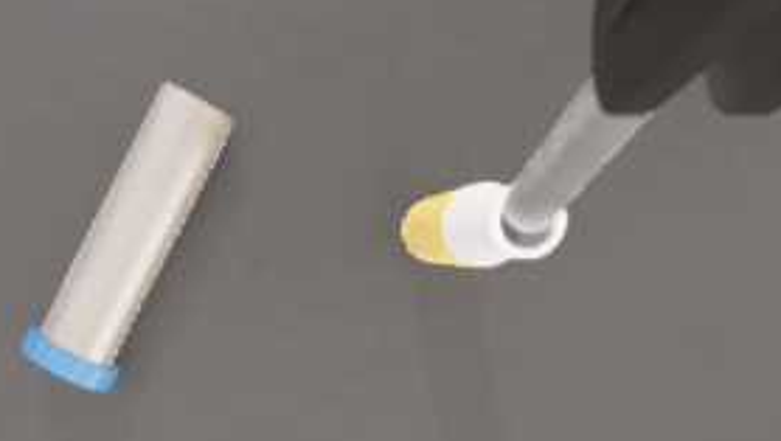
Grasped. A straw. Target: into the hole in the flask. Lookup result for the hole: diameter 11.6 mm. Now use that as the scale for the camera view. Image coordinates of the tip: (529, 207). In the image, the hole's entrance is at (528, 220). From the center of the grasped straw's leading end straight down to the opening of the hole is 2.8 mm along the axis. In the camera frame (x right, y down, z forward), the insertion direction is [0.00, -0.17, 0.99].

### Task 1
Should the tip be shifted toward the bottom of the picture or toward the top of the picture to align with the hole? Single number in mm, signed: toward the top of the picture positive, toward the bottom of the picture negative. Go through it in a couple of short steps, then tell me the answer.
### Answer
Tip at (529, 207), hole at (528, 220)
Gap along the axis ≈ 2.8 mm
Pushed straight in, it lands at (526, 207)
Its miss has a component of 13.1 px toward the top of the picture
Scale that way ≈ 5.01 px/mm
Offset = 13.1 / 5.01 = 2.6 mm
Answer: -2.6
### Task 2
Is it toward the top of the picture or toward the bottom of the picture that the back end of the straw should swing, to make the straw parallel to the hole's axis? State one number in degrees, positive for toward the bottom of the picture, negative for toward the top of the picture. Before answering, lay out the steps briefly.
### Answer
Tip at (529, 207)
30 mm back along its center line: (572, 154)
If it were straight, that would be at (569, 200)
The difference has a component of 47.2 px toward the top of the picture
At about 5.91 px/mm, that's 47.2 / 5.91 = 8.0 mm
Its back end leans asin(8.0 / 30) = 15° that way, so its tip points toward the bottom of the picture
Answer: 15
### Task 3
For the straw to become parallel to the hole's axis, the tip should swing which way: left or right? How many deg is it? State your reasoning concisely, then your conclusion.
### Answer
Tip at (529, 207)
30 mm back along its center line: (572, 154)
If it were straight, that would be at (569, 200)
The difference has a component of 3.1 px right
At about 5.76 px/mm, that's 3.1 / 5.76 = 0.5 mm
Its back end leans asin(0.5 / 30) = 1° that way, so its tip points left
Answer: Right, 1°
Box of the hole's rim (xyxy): [499, 191, 556, 249]
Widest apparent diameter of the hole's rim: 58 px
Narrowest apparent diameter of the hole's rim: 56 px
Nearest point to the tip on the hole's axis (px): (531, 220)
